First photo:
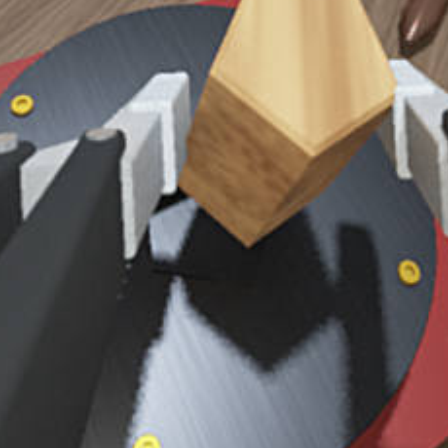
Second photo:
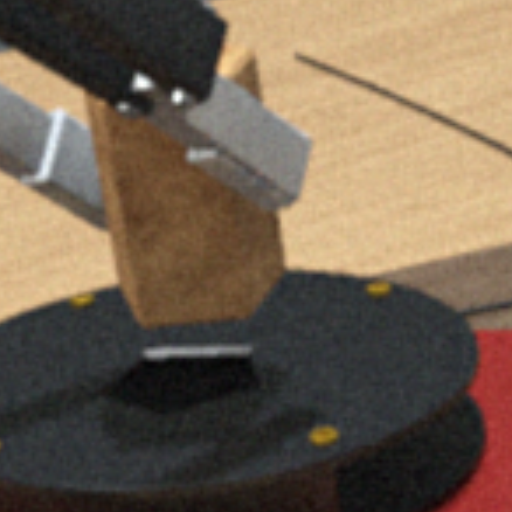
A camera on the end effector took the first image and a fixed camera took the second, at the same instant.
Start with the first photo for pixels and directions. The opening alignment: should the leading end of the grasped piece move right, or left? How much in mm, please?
Left, 5.2 mm
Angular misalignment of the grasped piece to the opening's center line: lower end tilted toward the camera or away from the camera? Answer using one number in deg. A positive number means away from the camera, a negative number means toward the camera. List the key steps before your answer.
Lower end at [248, 162]
50 mm back along its center line: [304, 62]
If it were straight, that would be at [290, 40]
The difference has a component of 15.2 px toward the camera
At about 4.04 px/mm, that's 15.2 / 4.04 = 3.8 mm
Its back end leans asin(3.8 / 50) = 4° that way, so its lower end points away from the camera
So: 4
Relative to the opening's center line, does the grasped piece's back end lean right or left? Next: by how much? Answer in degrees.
Right, 4 degrees
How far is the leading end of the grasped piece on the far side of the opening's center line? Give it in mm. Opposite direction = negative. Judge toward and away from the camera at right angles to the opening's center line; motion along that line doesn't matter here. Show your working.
The first photo: lower end at [248, 162], opening at [212, 209]
The second photo: lower end at [201, 292], opening at [183, 377]
Let g be the gap along the axis, d the offset away from the first photo's camera, and s the offset to the right in the first photo
s ≈ 5.2 mm
In the first photo it looks 12.4 mm out along the axis: 0.42 g + 0.91 d - 0.03 s = 12.4
In the second photo it looks 18.1 mm out along the axis: 0.93 g + 0.19 d - 0.32 s = 18.1
Solving: g = 20.4 mm, d = 4.4 mm
So: 4.4
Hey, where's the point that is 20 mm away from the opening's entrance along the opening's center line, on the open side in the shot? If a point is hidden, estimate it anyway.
[223, 173]
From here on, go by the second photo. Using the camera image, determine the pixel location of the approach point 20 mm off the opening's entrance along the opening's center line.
[171, 294]
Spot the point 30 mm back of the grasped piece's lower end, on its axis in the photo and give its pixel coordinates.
[181, 168]
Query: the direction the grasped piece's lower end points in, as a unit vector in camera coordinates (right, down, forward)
[0.05, 0.85, 0.52]
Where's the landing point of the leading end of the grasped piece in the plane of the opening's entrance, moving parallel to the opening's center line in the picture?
[213, 377]
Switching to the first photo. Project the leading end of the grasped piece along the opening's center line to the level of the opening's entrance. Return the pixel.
[236, 199]
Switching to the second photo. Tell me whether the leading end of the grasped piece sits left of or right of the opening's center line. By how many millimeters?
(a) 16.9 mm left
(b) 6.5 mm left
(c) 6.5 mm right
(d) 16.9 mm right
c
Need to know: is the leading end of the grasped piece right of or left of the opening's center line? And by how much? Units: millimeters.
Right, 6.5 mm
